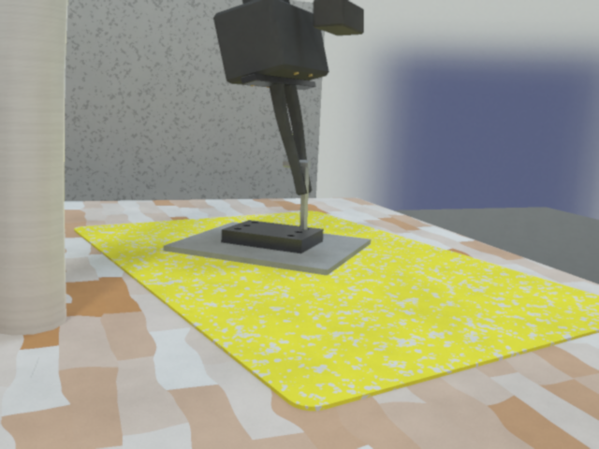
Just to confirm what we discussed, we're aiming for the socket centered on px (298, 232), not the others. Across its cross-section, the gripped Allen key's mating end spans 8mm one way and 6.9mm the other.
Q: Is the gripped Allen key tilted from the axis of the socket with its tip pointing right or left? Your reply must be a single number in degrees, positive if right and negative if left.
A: 1

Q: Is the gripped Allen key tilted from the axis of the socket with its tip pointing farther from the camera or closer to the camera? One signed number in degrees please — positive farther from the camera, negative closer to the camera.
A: -2

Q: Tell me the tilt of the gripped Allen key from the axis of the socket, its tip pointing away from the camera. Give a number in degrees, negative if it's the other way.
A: -2

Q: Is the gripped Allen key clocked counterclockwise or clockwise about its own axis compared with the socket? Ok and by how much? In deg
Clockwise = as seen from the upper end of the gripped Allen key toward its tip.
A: Hard to tell from this view: probably between 39° clockwise and 17° counterclockwise. I'd look again from closer, or from another side.

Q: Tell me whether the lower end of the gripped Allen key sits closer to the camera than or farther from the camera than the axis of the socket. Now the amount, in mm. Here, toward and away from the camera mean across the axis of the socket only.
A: Unclear from this view: somewhere between 3.0 mm closer and 16.0 mm farther. I'd look again from closer, or from another side.
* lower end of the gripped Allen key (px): x=303, y=229
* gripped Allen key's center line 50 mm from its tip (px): x=304, y=177
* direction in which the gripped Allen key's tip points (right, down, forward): [-0.03, 0.99, 0.16]
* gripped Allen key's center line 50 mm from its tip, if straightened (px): x=305, y=177
